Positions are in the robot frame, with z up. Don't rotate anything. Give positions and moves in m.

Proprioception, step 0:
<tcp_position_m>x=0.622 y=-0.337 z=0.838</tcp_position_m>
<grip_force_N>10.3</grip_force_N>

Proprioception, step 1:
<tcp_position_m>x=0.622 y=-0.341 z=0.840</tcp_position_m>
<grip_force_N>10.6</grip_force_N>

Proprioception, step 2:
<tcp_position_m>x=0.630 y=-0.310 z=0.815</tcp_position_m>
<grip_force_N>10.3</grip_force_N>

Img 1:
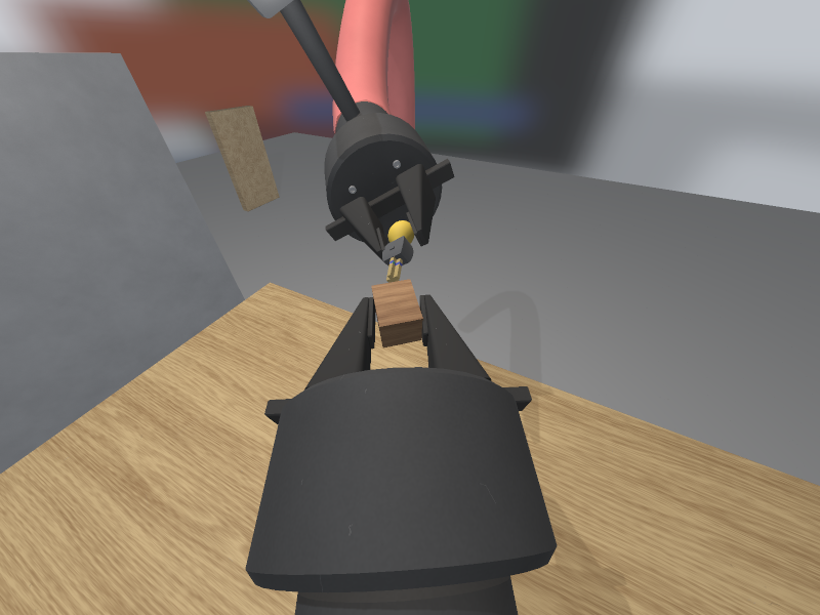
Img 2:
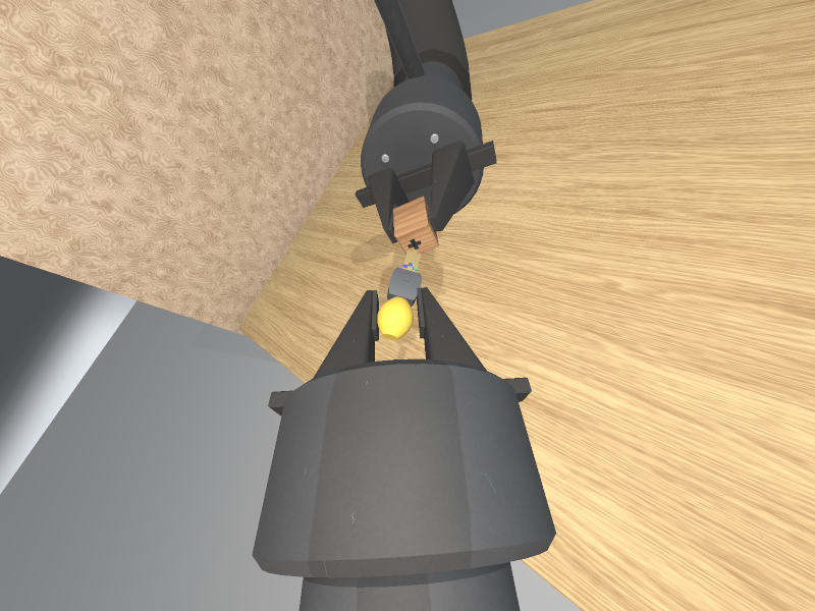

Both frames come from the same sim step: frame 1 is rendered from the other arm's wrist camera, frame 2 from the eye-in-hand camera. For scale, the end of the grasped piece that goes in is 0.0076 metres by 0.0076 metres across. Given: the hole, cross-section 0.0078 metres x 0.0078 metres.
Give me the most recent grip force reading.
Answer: 10.3 N
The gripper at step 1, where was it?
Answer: x=0.622 y=-0.341 z=0.840
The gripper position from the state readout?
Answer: x=0.630 y=-0.310 z=0.815
